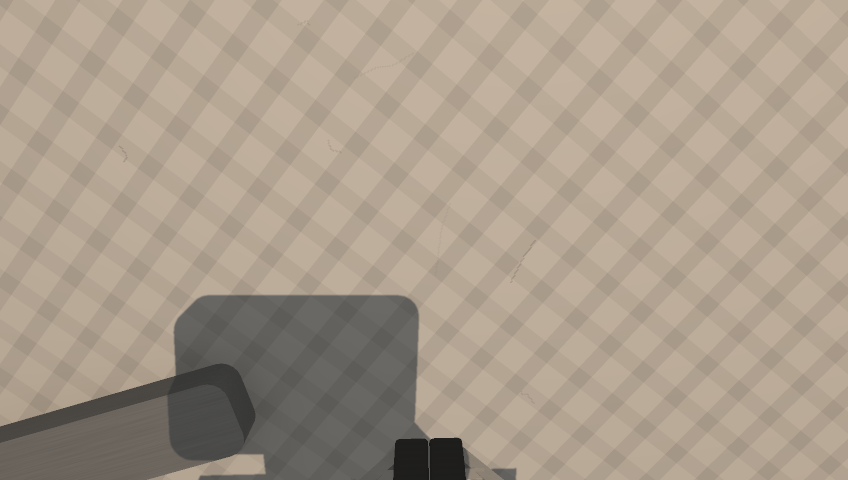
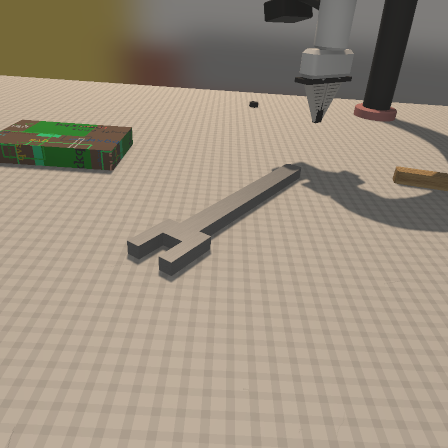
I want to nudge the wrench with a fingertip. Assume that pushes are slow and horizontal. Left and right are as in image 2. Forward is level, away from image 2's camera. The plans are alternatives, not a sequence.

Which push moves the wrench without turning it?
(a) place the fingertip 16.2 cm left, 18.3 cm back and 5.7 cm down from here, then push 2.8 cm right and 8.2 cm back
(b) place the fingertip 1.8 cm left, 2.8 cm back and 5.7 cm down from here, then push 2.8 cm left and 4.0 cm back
(b)

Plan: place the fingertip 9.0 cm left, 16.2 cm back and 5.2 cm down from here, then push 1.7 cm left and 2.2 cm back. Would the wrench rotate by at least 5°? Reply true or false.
false

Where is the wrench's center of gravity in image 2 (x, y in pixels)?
(232, 207)
